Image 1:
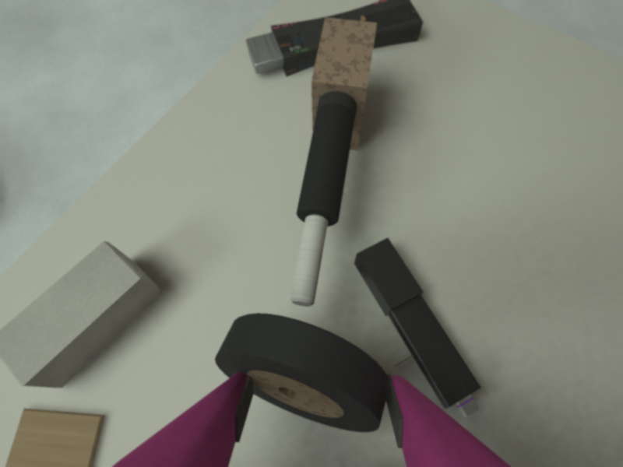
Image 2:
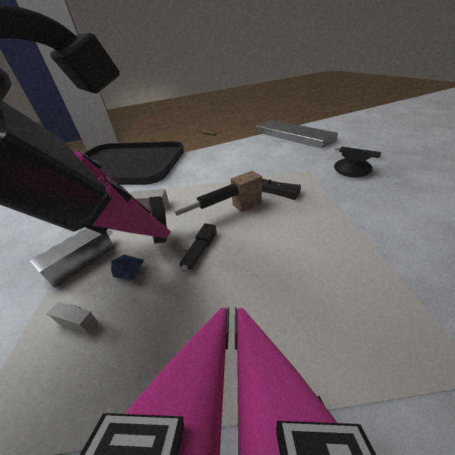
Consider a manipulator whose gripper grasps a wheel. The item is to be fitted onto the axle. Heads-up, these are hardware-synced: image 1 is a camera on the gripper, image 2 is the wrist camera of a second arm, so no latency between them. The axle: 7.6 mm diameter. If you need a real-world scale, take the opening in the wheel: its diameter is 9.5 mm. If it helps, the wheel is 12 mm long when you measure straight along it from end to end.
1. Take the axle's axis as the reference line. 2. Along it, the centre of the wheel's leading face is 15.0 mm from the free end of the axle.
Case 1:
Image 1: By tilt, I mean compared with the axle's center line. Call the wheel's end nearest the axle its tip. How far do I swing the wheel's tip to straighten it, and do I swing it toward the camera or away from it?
12°, toward the camera
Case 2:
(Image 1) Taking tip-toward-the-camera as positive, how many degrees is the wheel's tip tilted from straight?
-12 degrees
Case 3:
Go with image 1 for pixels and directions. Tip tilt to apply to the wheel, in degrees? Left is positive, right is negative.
+12°
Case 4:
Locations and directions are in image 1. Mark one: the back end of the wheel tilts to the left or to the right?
left
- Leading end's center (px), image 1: (309, 355)
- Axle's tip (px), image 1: (301, 303)
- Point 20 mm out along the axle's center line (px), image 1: (289, 371)
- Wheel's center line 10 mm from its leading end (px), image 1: (296, 389)
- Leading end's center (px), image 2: (163, 219)
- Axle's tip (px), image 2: (175, 212)
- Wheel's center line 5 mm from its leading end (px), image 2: (158, 219)
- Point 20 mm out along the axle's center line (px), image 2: (157, 219)
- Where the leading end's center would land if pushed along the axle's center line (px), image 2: (176, 214)
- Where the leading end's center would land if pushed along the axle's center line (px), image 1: (317, 305)
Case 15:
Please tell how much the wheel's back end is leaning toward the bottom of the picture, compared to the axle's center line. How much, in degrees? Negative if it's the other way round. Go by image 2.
-17
